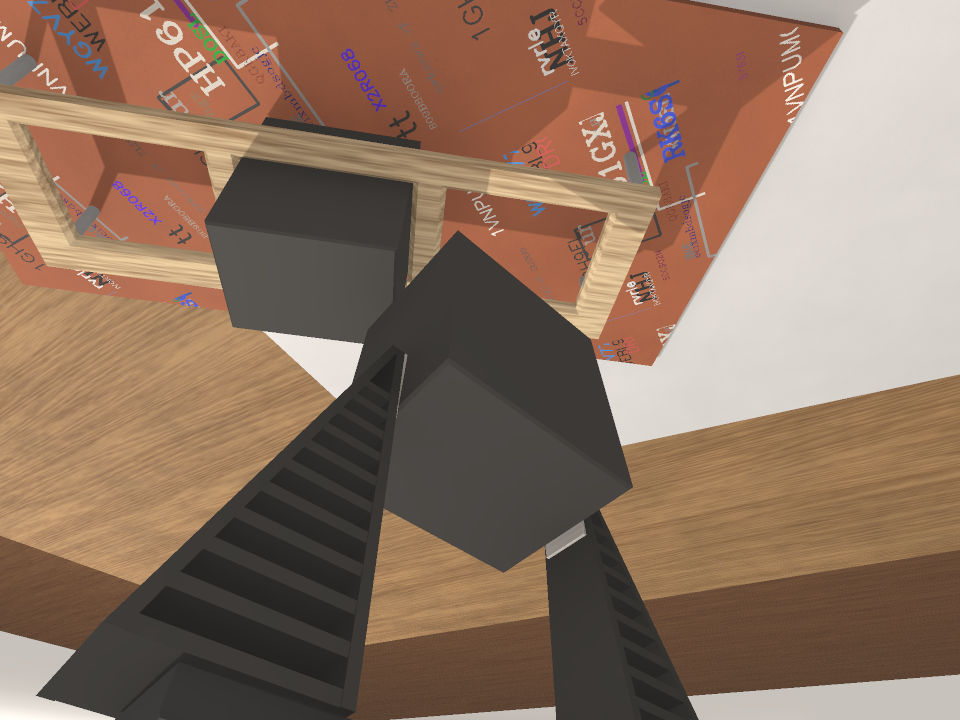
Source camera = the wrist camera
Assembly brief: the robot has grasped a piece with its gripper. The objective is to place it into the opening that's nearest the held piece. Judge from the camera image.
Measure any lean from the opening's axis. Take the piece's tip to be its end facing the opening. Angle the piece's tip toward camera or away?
toward
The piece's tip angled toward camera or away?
away
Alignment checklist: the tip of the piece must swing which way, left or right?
right
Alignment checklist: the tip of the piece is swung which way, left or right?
left
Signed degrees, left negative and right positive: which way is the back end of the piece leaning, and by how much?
+3°
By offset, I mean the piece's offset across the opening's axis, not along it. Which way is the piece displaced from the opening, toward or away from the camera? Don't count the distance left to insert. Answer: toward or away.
toward
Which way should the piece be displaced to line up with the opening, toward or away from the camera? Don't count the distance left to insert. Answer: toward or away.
away
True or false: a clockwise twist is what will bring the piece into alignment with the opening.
False
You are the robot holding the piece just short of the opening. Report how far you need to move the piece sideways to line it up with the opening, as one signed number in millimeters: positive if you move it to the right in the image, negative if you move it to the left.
+12.7 mm
